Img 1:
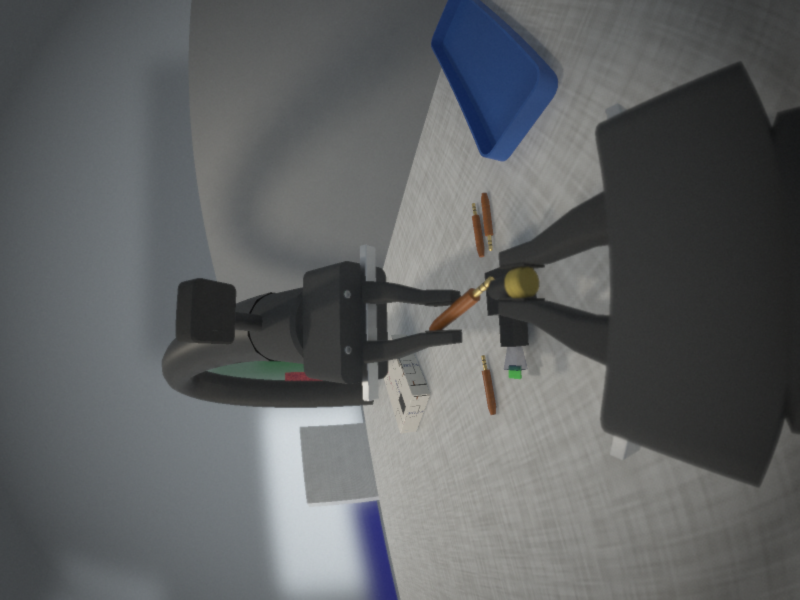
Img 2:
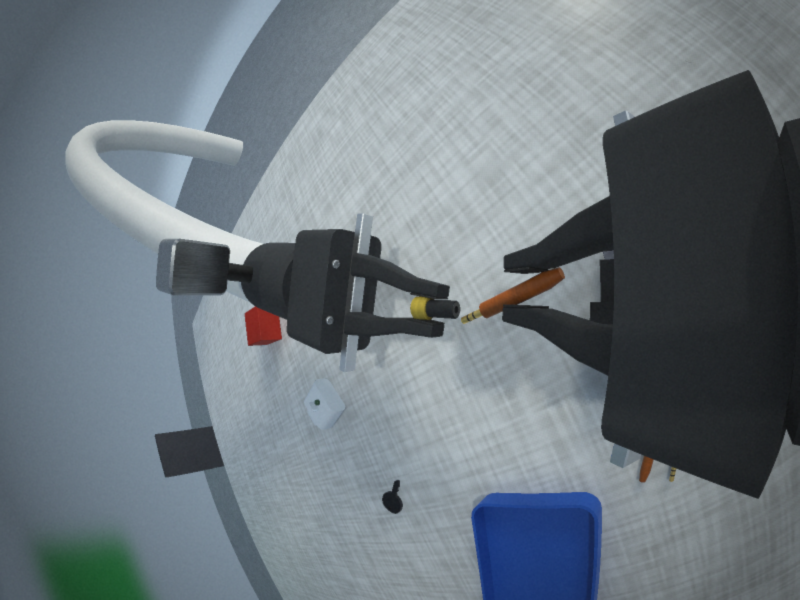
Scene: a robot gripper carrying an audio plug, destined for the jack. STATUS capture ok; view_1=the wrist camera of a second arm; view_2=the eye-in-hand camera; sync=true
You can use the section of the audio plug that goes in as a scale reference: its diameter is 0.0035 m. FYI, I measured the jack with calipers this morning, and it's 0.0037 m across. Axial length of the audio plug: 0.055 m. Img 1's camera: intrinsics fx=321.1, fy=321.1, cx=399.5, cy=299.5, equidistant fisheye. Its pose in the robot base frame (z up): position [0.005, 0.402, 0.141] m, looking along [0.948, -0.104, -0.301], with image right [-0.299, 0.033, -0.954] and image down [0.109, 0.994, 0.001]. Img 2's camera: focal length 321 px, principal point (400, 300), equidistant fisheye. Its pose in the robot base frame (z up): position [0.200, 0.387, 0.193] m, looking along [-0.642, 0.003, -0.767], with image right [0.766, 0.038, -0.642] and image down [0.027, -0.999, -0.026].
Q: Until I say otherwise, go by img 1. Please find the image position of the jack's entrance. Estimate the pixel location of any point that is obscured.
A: (495, 289)

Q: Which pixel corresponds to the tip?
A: (492, 279)

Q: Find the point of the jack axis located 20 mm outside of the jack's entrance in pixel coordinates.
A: (472, 295)

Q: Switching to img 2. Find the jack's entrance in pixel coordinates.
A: (456, 309)

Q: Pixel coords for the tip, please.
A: (462, 320)

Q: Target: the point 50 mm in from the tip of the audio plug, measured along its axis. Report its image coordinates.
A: (552, 277)

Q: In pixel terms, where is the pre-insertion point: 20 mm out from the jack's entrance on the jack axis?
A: (494, 311)

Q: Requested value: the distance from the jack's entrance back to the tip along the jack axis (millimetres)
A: 3.1 mm

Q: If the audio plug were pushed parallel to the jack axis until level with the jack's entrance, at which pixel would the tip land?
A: (456, 320)

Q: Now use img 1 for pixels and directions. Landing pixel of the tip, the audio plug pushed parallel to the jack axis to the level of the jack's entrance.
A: (496, 278)

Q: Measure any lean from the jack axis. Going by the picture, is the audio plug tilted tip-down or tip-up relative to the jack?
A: tip-up

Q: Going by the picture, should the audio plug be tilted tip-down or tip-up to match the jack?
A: tip-down

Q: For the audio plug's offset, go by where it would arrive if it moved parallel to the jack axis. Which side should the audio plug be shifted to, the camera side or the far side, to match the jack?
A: The camera side, 2.3 mm.

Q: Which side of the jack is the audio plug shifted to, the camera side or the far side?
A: The far side, 2.3 mm.

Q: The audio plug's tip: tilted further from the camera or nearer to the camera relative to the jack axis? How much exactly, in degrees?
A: further, 17 deg

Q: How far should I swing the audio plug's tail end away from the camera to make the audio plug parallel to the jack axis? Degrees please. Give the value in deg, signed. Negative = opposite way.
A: 17
